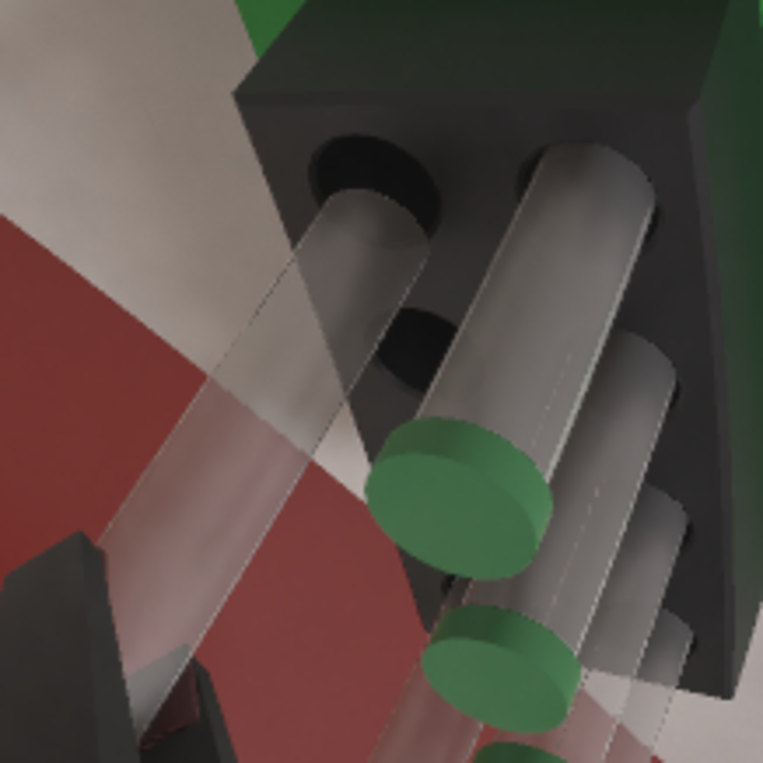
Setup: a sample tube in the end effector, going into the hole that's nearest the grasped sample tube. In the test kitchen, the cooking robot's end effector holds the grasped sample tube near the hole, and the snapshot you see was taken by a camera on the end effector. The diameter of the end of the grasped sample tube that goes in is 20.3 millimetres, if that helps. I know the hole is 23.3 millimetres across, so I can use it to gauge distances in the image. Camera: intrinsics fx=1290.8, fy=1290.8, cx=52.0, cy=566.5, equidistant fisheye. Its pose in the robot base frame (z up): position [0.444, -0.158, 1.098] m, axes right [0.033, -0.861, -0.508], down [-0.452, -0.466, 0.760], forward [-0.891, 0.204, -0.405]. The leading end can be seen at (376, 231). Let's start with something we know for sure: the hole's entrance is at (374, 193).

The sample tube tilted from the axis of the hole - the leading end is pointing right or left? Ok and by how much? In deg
Right, 0.9°
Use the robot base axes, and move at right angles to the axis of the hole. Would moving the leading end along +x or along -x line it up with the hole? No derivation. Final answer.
+x
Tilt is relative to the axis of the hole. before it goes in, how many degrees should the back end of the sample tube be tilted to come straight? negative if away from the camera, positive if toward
+2.0°
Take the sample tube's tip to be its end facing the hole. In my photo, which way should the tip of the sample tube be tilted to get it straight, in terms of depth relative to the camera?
Away from the camera
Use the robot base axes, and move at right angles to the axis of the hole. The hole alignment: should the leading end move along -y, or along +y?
+y
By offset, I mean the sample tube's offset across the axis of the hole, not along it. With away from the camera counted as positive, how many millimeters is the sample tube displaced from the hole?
3.7 mm
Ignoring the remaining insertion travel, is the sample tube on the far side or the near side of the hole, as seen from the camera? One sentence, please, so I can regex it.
It is on the far side.
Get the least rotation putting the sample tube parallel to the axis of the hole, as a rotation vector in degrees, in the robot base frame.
[1, 2, 0]
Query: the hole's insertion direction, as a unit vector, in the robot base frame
[0.00, 0.00, -1.00]
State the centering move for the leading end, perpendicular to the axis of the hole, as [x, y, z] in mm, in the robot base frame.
[4.2, 3.2, 0.0]
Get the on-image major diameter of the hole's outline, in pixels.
133 px
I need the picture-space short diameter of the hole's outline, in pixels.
92 px
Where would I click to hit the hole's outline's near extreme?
(398, 151)
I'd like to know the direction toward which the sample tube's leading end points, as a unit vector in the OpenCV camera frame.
[0.53, -0.76, 0.37]
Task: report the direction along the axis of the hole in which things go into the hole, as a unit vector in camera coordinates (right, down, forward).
[0.51, -0.76, 0.40]
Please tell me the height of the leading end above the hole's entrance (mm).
4.1 mm
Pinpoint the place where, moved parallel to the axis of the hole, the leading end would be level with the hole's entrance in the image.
(385, 217)
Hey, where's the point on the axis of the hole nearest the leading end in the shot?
(365, 207)
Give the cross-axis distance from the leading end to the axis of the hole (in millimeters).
5.3 mm
